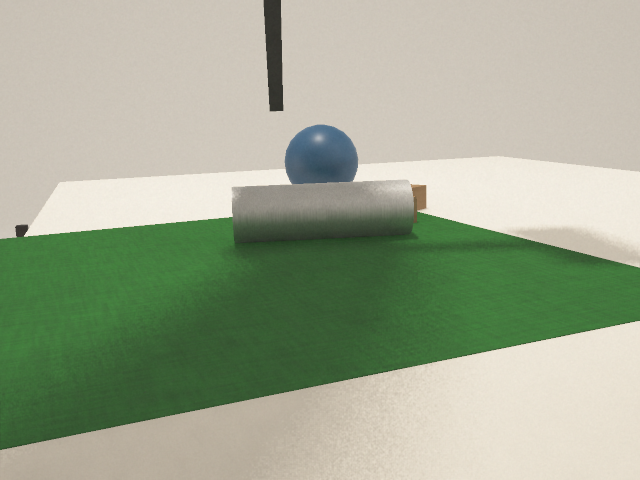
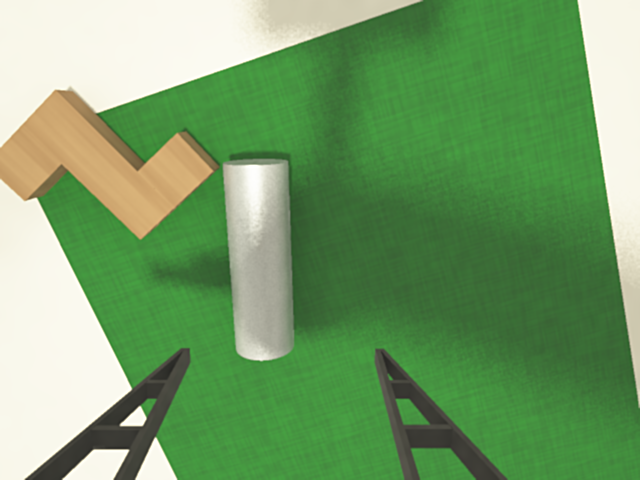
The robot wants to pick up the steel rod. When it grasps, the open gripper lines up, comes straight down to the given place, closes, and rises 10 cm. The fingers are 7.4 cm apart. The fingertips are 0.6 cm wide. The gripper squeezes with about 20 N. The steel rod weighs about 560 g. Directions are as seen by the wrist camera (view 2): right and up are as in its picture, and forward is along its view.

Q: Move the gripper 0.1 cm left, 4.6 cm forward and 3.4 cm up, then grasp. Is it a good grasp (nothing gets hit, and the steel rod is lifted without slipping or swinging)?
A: Yes

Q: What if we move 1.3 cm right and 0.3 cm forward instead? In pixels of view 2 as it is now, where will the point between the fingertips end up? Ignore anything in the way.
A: (314, 353)

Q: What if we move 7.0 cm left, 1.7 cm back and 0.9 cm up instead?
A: (85, 341)
